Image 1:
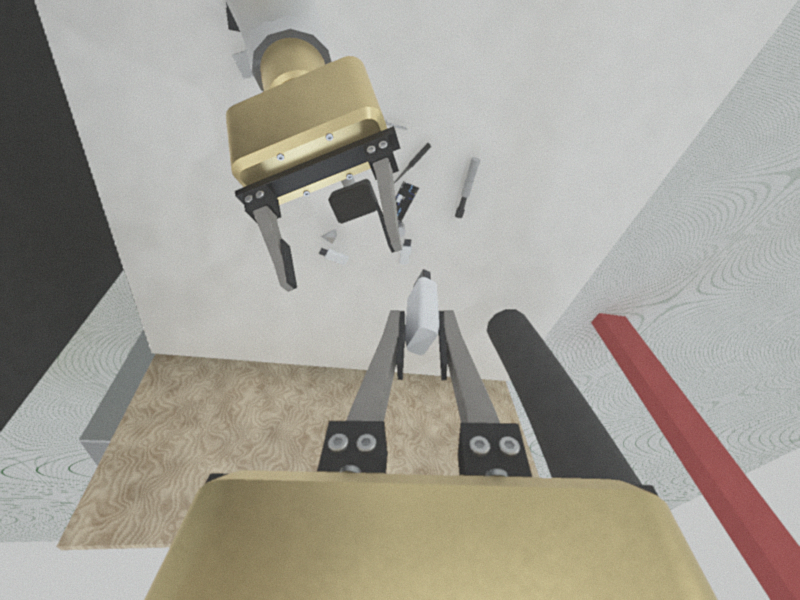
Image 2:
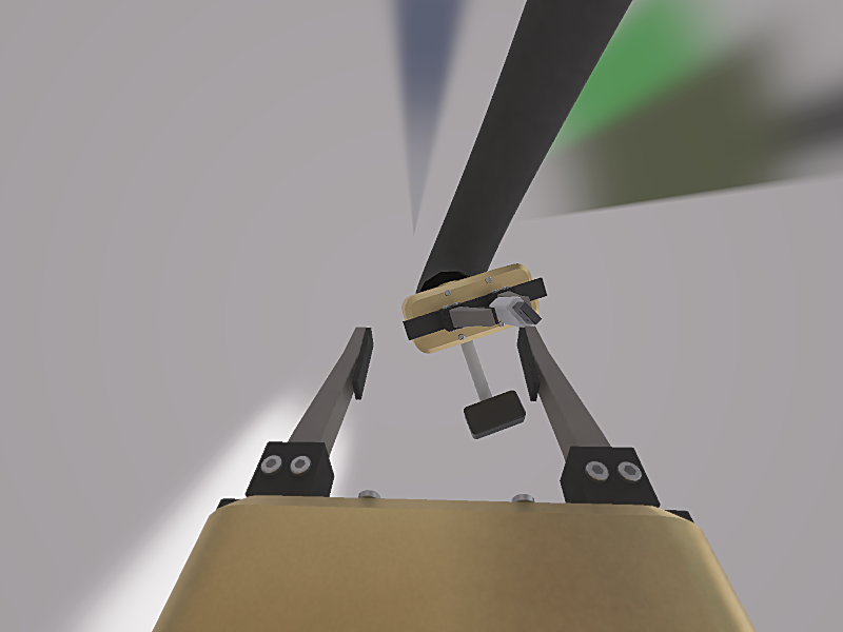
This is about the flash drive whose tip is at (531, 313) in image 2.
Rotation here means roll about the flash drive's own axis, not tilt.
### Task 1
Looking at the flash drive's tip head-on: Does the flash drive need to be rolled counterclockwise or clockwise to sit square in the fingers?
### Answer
clockwise
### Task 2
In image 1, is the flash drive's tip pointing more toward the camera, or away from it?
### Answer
away
